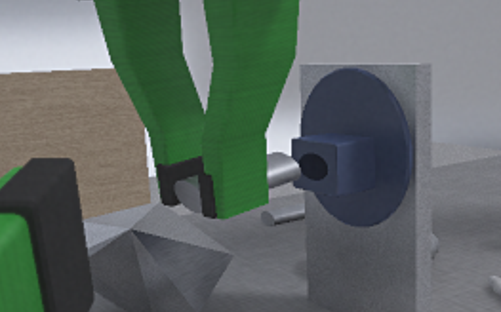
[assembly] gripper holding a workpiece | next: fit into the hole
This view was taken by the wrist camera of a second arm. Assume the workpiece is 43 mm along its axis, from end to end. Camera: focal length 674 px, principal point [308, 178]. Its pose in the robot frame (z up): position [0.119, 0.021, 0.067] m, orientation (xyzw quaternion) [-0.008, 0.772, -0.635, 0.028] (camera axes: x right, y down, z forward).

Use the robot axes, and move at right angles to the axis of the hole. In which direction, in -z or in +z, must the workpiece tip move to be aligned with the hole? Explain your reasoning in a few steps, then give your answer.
Move down in the image ≈ 2.1 mm, along [-0.15, 0.16, -0.98]
Move away from the camera ≈ 2.0 mm, along [0.65, -0.73, -0.22]
z: 2.1 × -0.98 + 2.0 × -0.22 = -2.5 mm
So: -z
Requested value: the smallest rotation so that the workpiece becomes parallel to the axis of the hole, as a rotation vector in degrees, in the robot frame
[3, -4, -6]
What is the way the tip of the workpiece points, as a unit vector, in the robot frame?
[-0.66, -0.74, 0.09]
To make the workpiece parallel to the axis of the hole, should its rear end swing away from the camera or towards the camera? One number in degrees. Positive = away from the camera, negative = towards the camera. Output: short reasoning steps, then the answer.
If it were straight, the workpiece would be seen about 54° from end-on
It's seen about 49° from end-on
Its rear end leans 54 - 49 = 5° towards the camera, so its tip points away from the camera
So: +5
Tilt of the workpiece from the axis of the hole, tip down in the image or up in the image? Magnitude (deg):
up, 6°
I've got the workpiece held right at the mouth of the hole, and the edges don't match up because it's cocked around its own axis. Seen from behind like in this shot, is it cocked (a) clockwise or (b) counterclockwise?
a
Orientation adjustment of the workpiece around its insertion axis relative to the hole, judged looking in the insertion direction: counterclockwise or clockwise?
counterclockwise
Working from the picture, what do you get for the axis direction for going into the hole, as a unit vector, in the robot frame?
[-0.74, -0.67, 0.00]
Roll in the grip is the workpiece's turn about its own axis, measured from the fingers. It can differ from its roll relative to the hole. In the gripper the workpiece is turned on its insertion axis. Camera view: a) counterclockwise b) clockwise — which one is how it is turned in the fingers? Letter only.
b
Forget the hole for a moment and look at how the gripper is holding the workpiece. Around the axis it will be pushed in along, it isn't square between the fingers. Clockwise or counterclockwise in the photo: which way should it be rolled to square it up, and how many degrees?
counterclockwise, 13 degrees
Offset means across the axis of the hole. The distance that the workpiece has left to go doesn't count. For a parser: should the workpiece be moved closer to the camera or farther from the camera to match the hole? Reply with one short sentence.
It should be moved farther from the camera.
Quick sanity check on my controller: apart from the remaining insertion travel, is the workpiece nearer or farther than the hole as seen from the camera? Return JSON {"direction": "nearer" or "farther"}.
{"direction": "nearer"}
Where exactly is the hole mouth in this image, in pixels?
[313, 166]
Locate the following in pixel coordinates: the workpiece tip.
[284, 166]
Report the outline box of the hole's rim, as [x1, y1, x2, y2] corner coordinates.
[298, 153, 328, 180]
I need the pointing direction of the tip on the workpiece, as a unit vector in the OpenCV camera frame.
[0.69, -0.25, 0.68]
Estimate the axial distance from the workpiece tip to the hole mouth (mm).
14.6 mm
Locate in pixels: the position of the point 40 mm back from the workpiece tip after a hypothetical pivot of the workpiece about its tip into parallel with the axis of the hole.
[187, 182]
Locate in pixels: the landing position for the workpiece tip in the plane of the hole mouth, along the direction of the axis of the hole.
[315, 160]
